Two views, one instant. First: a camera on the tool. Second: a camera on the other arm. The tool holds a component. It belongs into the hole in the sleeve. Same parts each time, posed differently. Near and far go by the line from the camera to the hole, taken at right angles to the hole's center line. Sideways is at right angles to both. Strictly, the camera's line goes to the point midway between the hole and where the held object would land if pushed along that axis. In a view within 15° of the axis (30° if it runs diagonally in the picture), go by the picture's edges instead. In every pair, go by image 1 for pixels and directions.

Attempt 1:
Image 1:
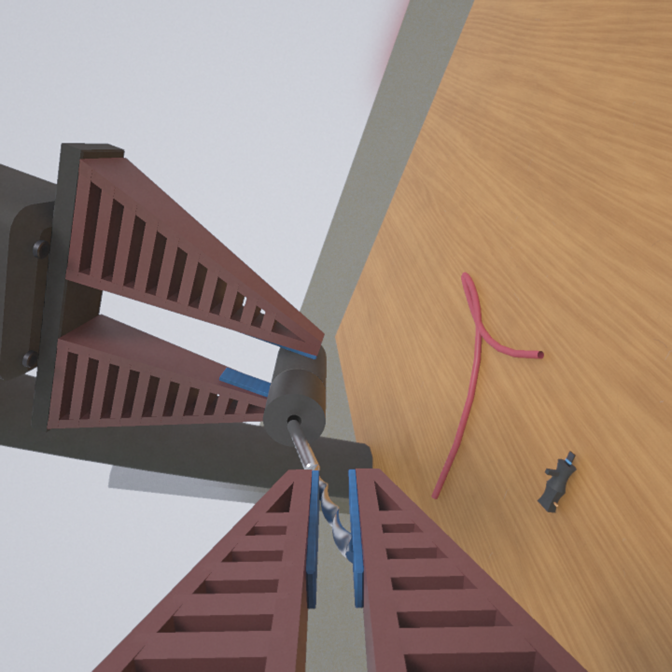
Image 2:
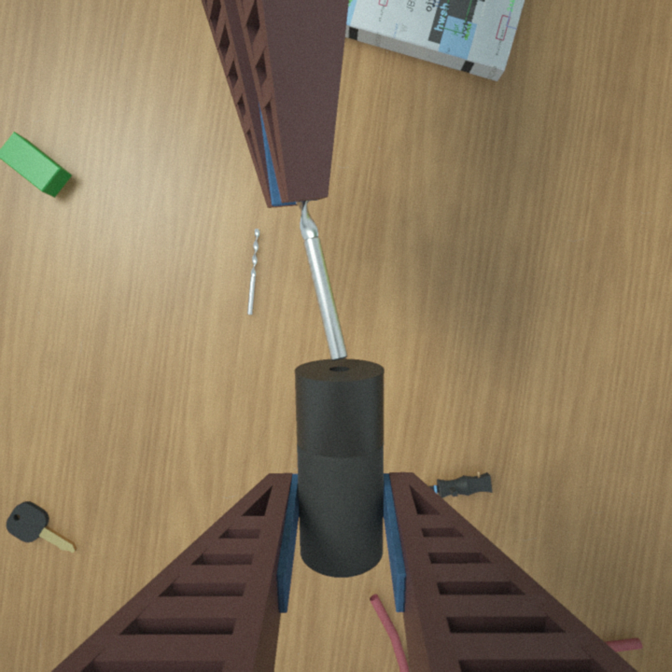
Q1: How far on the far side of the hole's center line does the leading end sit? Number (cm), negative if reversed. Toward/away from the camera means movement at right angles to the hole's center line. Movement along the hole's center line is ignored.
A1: 0.01

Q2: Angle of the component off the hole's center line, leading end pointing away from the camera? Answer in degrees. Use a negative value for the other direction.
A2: 11
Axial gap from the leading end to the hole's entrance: 0.19 cm

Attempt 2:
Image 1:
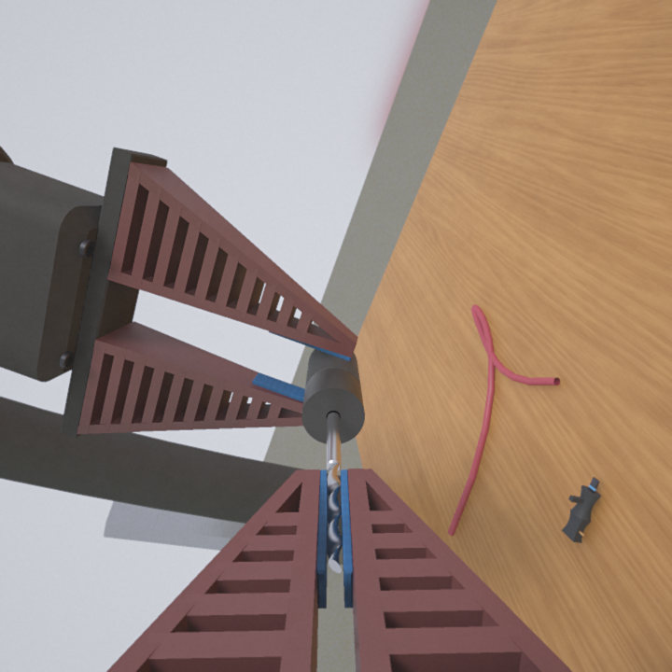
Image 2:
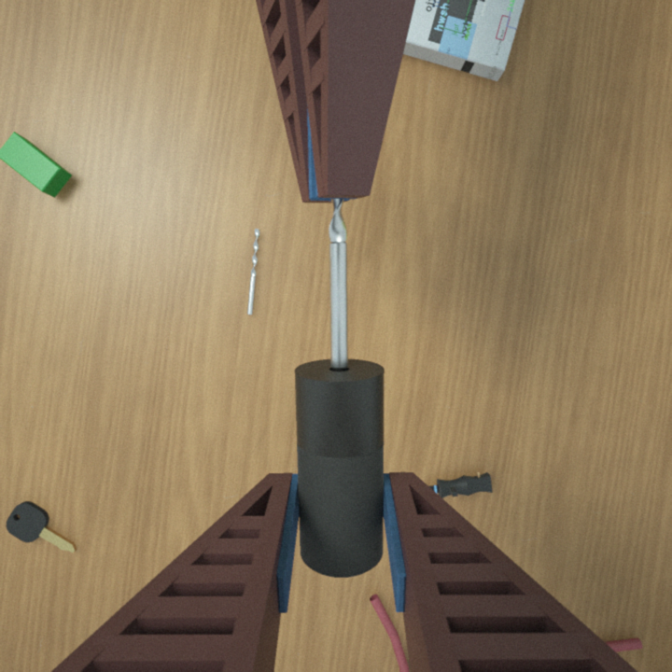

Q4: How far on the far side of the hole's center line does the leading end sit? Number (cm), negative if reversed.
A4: 0.00

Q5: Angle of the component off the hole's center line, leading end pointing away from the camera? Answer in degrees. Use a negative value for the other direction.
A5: 0
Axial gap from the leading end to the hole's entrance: 0.03 cm

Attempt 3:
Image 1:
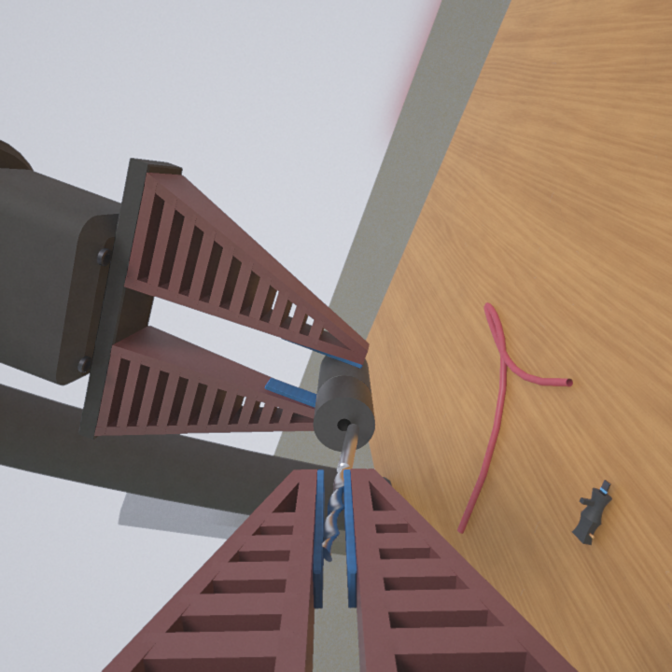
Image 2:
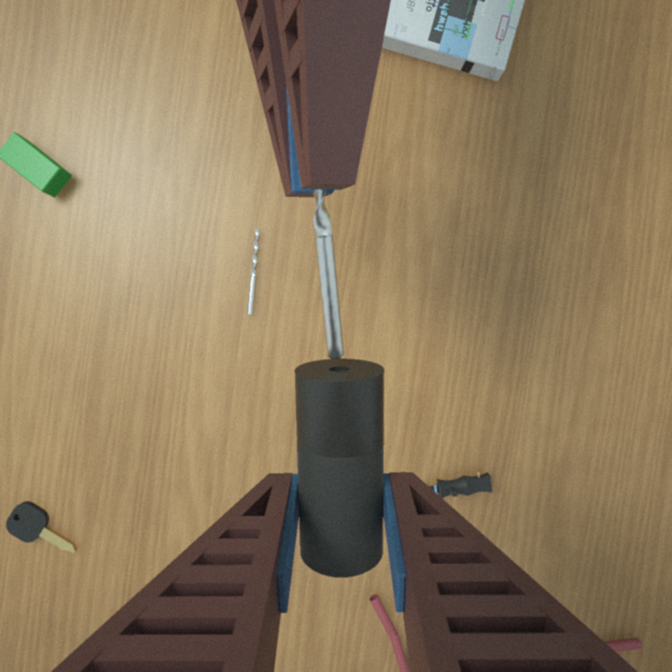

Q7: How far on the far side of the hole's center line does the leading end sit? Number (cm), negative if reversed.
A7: 0.02

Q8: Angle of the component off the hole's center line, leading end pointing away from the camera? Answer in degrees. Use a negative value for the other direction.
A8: 7
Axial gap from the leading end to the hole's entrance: 0.18 cm

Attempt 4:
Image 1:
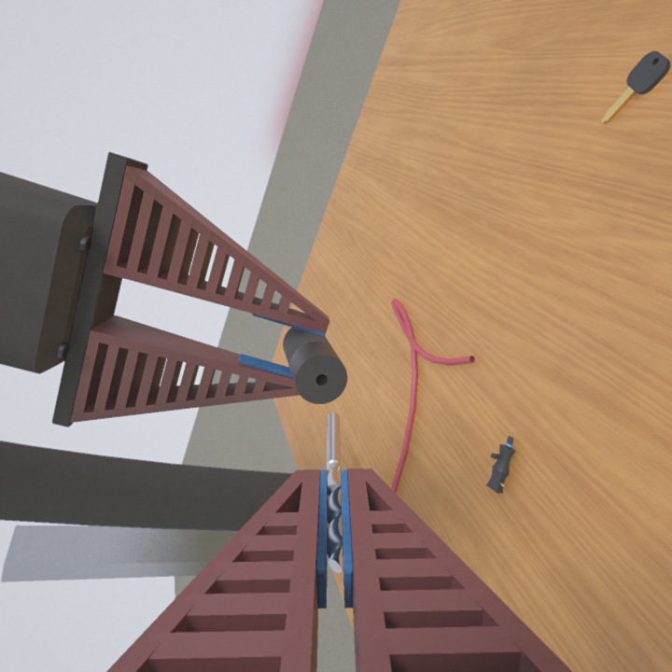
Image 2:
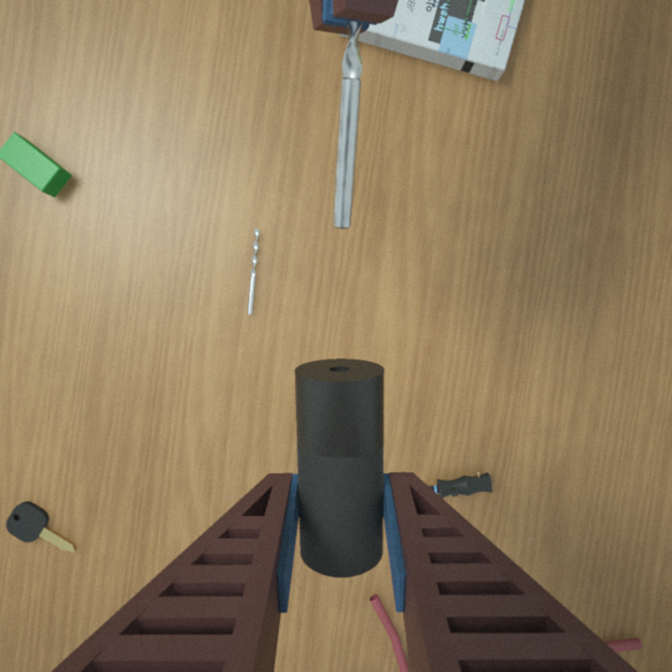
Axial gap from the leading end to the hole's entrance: 2.52 cm

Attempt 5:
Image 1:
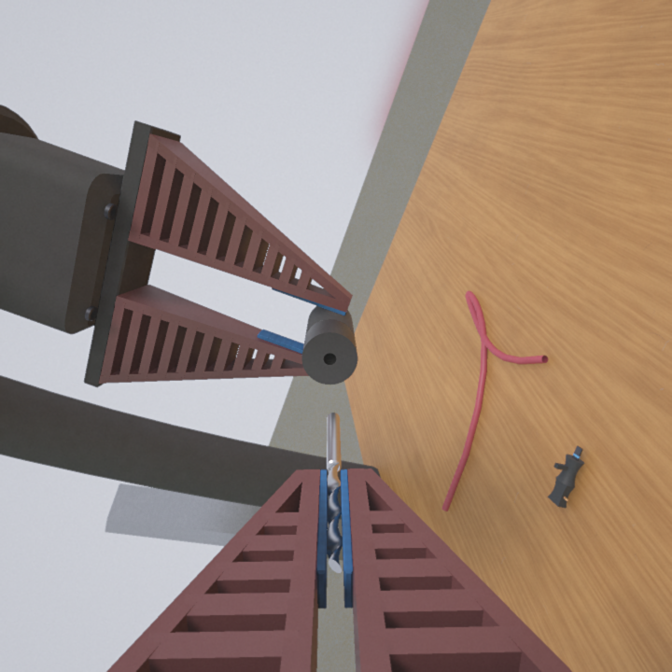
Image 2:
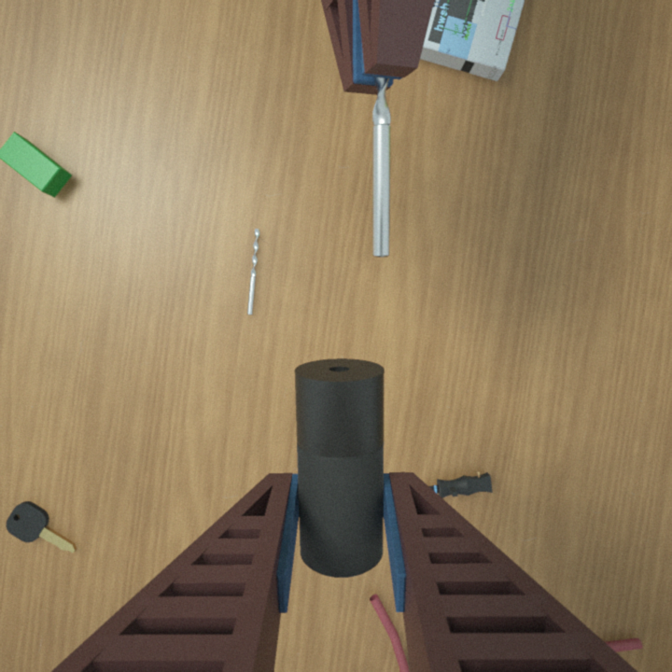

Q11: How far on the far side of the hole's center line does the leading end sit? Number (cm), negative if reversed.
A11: 0.86

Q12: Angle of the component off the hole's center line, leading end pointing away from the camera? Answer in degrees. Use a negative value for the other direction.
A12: 0
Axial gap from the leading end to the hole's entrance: 2.01 cm
